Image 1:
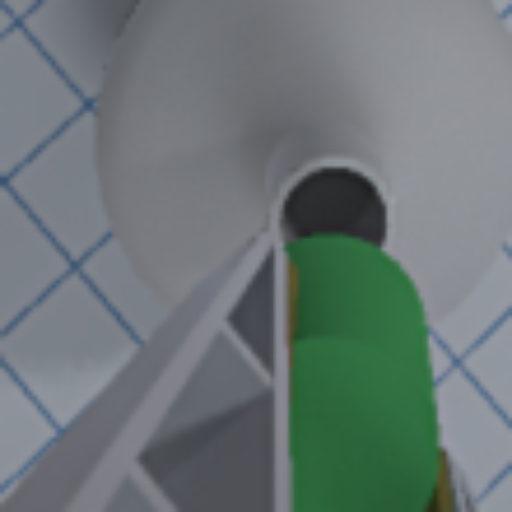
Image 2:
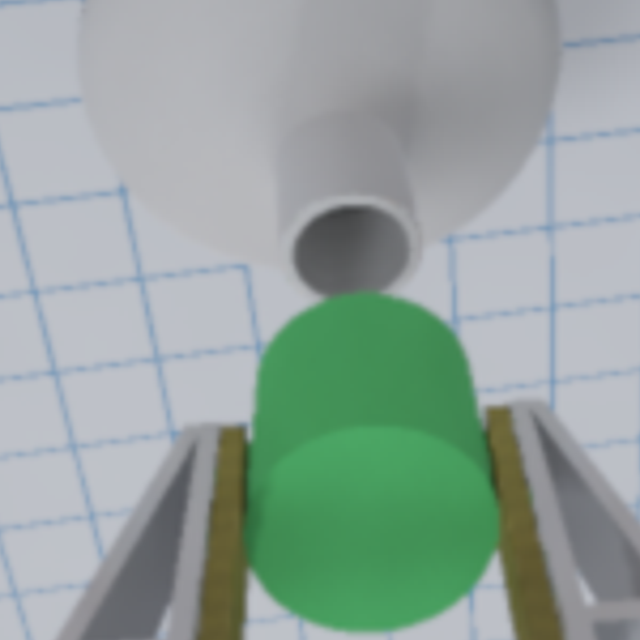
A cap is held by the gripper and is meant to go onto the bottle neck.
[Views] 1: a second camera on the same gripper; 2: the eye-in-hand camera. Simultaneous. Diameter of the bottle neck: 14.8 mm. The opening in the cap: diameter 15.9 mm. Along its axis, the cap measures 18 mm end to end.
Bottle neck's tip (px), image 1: (333, 223)
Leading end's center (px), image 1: (329, 330)
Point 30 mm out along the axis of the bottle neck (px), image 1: (355, 329)
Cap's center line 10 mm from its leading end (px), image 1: (328, 390)
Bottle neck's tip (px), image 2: (351, 253)
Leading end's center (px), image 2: (364, 385)
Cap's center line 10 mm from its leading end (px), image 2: (368, 459)
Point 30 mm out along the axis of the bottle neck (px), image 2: (382, 469)
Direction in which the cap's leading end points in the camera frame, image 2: [-0.08, -0.36, 0.93]
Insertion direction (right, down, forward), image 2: [-0.13, -0.48, 0.87]
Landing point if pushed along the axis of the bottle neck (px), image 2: (342, 228)
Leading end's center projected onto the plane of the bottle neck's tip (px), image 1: (316, 247)
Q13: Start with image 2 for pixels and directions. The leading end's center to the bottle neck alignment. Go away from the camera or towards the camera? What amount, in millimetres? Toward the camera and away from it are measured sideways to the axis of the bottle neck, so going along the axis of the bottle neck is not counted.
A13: 3.2 mm away
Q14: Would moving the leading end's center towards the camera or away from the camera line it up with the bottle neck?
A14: Away
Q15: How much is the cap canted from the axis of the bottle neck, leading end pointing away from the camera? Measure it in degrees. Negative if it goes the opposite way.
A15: 7.8
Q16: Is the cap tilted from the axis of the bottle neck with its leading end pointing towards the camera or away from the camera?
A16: Away
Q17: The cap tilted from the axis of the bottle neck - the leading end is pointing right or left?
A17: Right
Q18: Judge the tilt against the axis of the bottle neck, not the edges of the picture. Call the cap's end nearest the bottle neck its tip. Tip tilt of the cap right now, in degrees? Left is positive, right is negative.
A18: -2.5°
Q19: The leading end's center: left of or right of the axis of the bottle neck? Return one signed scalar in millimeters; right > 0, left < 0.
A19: -0.6
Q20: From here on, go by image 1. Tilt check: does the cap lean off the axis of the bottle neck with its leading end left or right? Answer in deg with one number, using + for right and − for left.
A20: 5.2
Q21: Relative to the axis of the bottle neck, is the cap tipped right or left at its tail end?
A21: Left
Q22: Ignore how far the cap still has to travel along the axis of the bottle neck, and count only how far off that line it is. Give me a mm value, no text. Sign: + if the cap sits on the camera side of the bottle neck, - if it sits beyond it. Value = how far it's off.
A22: -2.2
